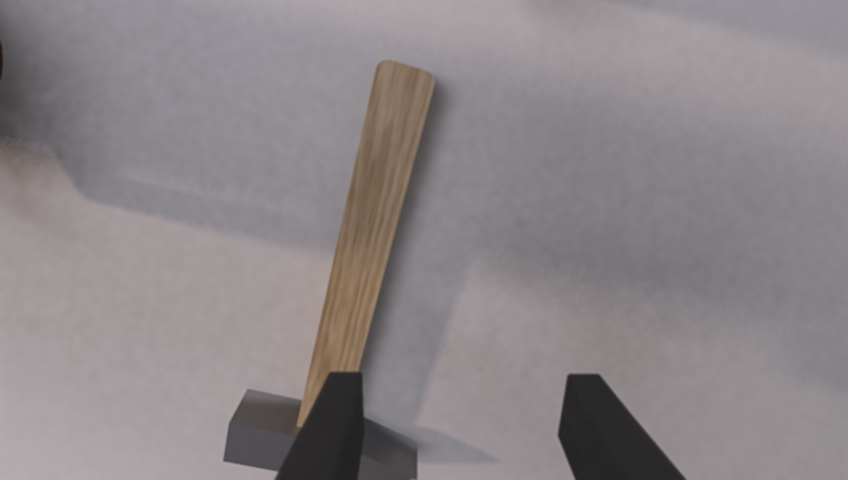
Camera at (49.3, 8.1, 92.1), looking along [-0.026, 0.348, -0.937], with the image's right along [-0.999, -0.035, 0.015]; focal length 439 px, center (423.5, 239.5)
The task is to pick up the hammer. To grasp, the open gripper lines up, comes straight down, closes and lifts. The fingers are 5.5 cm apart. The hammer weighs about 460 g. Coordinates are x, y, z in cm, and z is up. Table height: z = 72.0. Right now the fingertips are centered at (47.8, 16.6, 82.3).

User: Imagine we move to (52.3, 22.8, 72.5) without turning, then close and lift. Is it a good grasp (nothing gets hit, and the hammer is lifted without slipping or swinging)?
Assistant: Yes.

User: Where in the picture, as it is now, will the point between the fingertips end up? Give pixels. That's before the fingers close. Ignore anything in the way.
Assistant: (353, 368)

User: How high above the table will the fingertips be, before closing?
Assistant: 0.5 cm

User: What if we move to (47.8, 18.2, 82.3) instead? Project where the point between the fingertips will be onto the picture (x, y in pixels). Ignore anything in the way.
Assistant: (456, 451)

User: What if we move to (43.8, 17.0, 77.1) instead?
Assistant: (550, 323)

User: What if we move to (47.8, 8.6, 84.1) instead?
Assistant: (503, 112)

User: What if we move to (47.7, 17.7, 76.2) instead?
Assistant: (449, 324)

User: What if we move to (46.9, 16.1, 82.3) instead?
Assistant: (496, 392)

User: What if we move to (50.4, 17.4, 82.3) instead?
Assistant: (369, 429)

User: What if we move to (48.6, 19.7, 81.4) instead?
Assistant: (427, 462)
